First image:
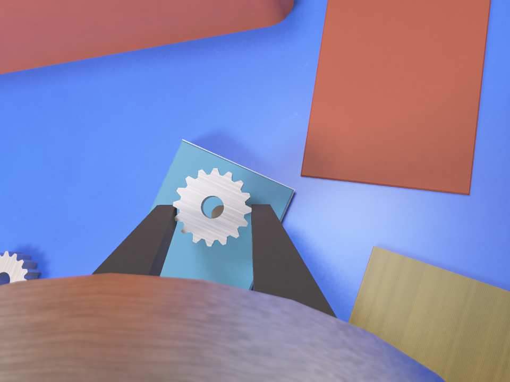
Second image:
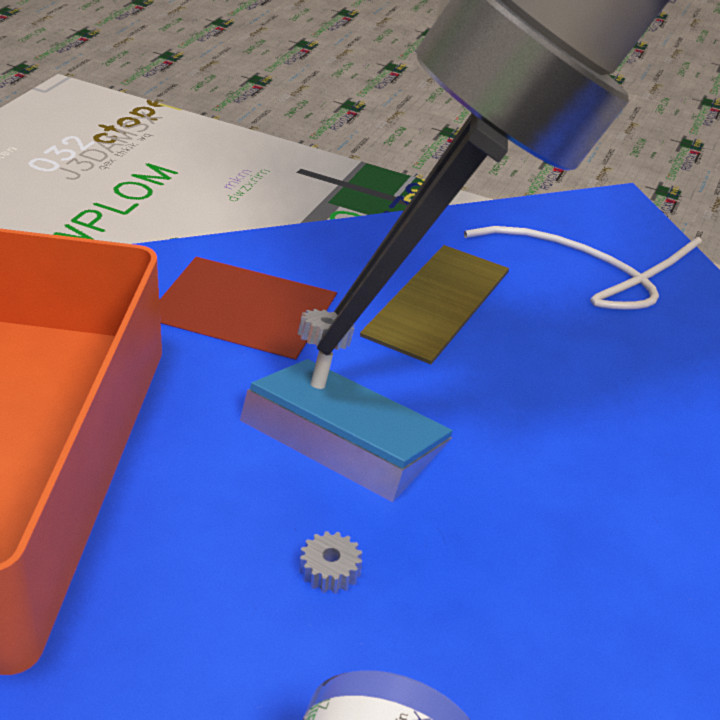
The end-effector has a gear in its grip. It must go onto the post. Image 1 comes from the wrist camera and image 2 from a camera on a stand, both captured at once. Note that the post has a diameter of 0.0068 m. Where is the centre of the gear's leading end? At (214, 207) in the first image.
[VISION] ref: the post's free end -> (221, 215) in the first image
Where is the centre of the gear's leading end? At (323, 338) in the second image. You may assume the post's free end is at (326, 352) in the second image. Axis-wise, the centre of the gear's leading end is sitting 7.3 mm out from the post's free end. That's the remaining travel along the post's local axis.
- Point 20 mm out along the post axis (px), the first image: (218, 214)
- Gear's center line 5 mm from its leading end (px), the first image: (213, 207)
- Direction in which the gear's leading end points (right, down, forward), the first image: [-0.02, 0.05, 1.00]
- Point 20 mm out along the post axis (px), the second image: (336, 312)
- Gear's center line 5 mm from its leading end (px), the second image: (326, 327)
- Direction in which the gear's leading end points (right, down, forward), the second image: [-0.24, 0.89, 0.39]
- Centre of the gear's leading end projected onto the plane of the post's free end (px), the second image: (320, 352)
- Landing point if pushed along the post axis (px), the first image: (215, 208)

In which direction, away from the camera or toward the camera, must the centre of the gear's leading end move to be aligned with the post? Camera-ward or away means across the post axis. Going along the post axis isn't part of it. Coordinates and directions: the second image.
Away

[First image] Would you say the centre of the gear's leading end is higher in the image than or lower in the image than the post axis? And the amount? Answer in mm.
Higher, 2.4 mm

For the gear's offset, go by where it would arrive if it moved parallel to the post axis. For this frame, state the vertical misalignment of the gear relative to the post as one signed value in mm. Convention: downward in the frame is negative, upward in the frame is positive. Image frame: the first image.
+2.4 mm
